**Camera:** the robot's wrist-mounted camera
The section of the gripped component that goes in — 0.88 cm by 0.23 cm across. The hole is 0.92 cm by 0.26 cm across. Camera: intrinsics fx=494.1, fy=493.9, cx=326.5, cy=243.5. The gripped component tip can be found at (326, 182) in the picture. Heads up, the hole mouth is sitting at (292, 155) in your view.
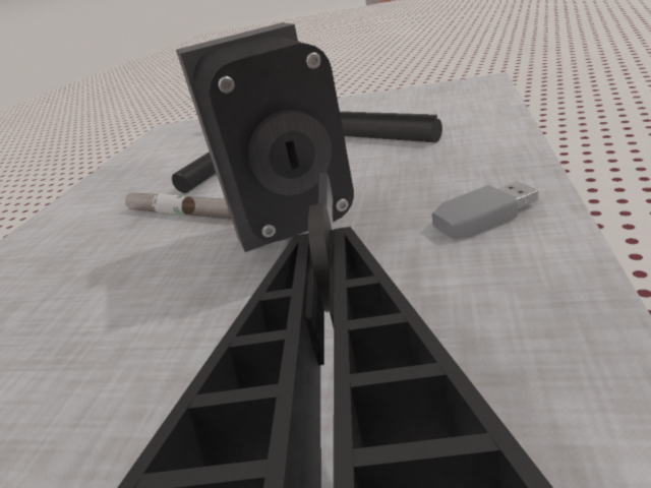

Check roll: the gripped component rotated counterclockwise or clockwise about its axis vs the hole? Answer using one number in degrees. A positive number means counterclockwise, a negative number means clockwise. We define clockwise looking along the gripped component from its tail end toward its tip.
0
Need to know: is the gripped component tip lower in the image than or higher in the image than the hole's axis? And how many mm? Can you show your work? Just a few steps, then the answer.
Tip at (326, 182), hole at (292, 155)
Gap along the axis ≈ 8.2 mm
Pushed straight in, it lands at (316, 174)
Its miss has a component of 21.7 px down in the image
Scale that way ≈ 3.1 px/mm
Offset = 21.7 / 3.1 = 7.0 mm
=> lower, 7.0 mm
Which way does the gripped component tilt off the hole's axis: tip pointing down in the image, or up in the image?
up
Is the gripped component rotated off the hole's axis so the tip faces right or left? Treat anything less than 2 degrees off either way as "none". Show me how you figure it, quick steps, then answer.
Tip at (326, 182)
50 mm back along its center line: (325, 278)
If it were straight, that would be at (407, 253)
The difference has a component of 75.2 px left
At about 4.24 px/mm, that's 75.2 / 4.24 = 17.7 mm
Its tail end leans asin(17.7 / 50) = 21° that way, so its tip points right
=> right
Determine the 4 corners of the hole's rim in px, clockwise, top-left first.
(285, 142), (293, 139), (299, 167), (291, 170)
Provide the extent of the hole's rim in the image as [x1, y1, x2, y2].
[285, 139, 299, 170]
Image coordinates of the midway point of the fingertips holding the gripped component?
(326, 252)
